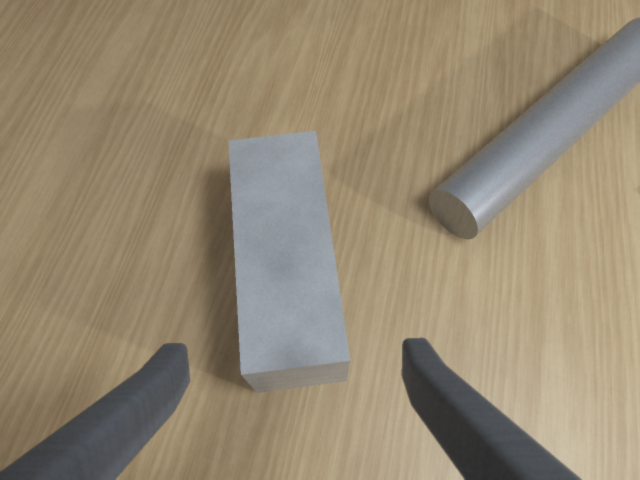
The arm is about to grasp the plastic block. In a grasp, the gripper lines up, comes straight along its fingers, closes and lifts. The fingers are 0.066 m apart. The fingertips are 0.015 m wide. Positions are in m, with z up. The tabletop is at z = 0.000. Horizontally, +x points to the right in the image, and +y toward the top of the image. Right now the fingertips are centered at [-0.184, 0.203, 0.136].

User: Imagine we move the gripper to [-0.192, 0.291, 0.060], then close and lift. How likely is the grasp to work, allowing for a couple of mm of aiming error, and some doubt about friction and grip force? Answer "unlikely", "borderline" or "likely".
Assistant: borderline
